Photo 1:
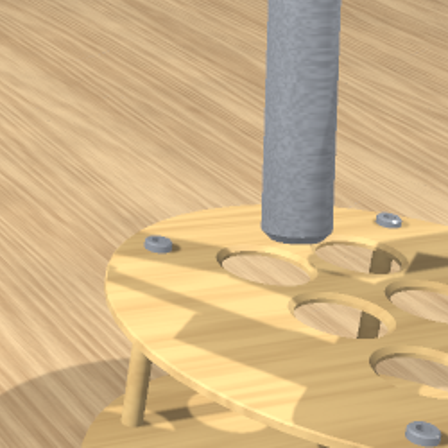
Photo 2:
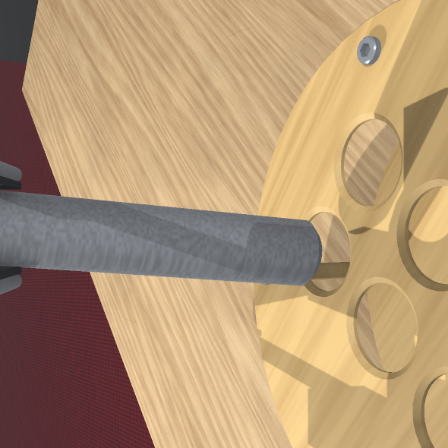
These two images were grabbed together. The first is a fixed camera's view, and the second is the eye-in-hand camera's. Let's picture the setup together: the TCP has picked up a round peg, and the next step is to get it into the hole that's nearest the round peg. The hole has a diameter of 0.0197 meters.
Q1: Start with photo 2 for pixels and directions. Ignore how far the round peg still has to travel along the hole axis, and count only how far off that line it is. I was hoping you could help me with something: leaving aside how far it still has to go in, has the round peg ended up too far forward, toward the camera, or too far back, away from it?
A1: forward
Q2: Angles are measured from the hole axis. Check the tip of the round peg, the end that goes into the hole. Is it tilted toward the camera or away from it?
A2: Toward the camera
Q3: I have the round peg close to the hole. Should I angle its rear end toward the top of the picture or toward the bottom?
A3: Bottom
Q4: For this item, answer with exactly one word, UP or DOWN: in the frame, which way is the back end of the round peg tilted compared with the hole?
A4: UP
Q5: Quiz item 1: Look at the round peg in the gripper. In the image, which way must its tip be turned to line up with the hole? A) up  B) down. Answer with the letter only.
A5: A
